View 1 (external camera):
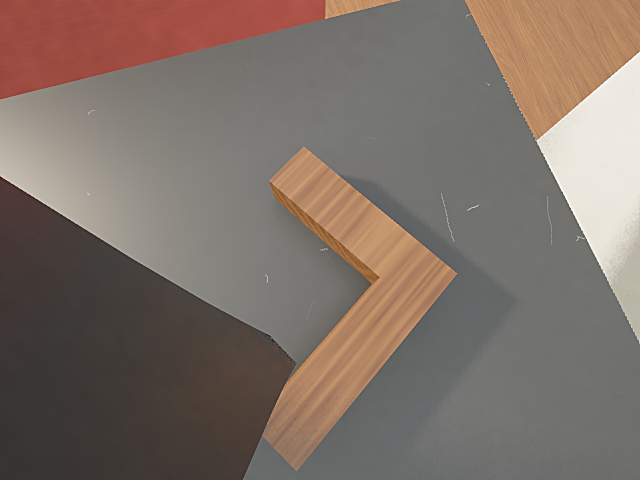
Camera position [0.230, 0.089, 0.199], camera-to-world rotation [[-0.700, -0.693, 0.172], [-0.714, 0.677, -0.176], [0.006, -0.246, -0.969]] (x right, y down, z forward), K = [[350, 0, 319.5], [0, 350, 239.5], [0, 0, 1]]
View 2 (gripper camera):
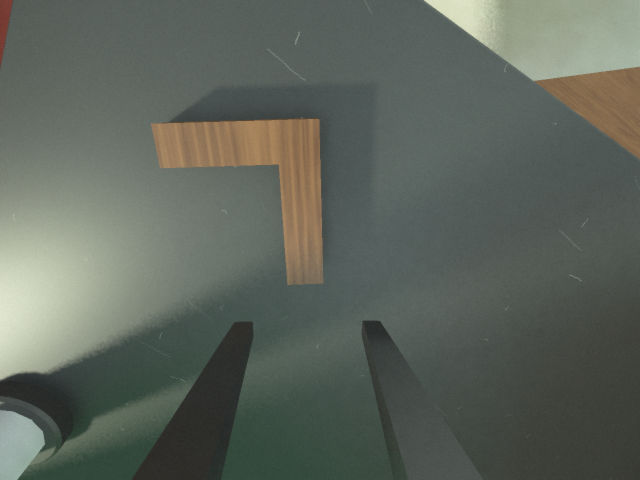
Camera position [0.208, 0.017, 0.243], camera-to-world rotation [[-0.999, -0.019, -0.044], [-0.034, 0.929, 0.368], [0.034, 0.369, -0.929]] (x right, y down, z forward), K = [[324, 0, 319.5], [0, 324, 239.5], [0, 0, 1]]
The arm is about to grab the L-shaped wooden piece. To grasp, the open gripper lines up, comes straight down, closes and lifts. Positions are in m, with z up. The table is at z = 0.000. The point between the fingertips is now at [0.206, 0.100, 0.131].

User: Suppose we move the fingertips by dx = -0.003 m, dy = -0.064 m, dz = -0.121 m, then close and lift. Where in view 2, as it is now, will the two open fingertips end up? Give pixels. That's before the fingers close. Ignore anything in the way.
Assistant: [281, 141] and [346, 142]

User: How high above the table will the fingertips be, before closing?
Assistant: 0.010 m

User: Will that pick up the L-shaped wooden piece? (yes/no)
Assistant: no
